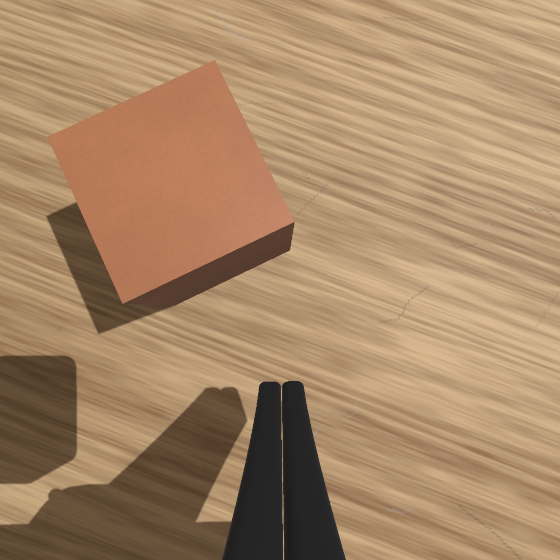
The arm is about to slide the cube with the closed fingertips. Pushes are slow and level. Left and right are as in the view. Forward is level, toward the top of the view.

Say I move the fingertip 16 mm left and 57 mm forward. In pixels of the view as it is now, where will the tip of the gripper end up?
[226, 203]

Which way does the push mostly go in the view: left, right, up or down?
up

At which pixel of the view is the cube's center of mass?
[191, 204]

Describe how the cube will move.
It slides, and turns counterclockwise by about 20° (seen from above).

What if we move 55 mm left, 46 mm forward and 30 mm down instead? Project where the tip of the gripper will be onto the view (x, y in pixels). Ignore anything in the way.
[130, 253]

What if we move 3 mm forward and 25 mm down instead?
[281, 377]

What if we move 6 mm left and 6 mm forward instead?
[258, 380]
